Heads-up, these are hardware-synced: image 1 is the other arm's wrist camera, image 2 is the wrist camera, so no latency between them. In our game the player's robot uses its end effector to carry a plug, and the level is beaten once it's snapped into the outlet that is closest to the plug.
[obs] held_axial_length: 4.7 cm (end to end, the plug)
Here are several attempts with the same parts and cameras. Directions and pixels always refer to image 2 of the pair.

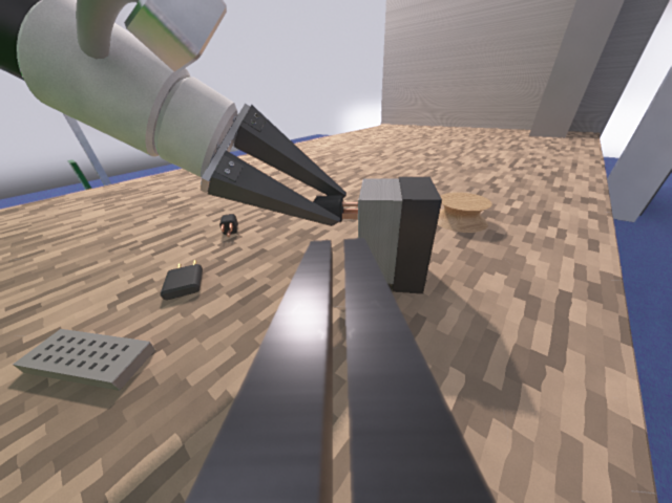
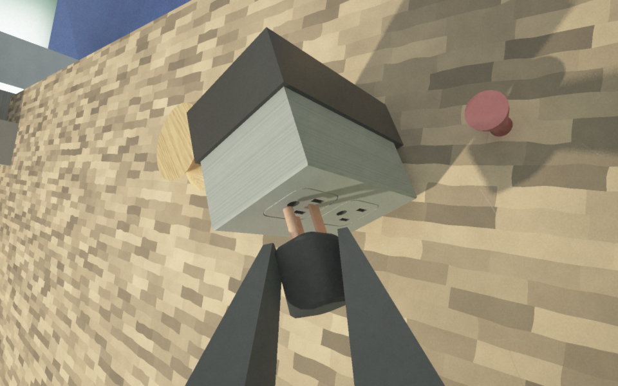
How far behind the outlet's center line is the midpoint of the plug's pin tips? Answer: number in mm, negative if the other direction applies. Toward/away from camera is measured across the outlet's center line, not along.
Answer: -3
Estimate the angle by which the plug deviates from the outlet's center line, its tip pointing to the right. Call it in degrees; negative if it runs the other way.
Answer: -1
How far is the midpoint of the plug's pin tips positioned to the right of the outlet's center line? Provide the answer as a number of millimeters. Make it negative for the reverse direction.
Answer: -3
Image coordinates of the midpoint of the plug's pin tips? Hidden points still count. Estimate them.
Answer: (296, 209)

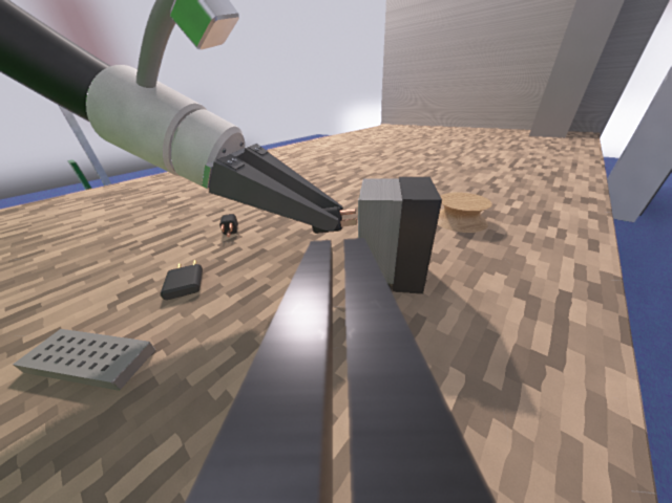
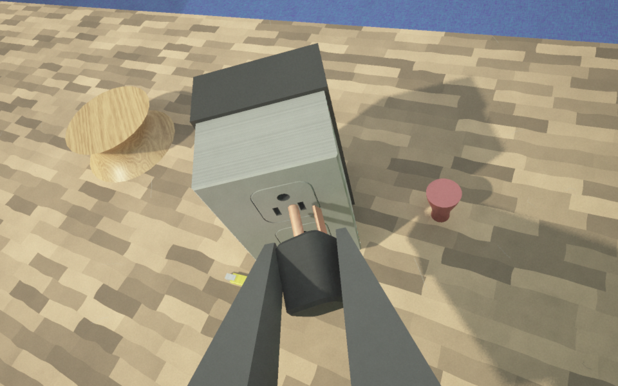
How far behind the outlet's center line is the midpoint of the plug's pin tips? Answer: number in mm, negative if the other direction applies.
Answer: 0
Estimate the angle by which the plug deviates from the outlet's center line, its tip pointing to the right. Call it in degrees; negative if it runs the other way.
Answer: -5
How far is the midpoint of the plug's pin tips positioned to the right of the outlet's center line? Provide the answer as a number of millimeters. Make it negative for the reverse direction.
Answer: 6
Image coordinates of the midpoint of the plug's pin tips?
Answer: (299, 209)
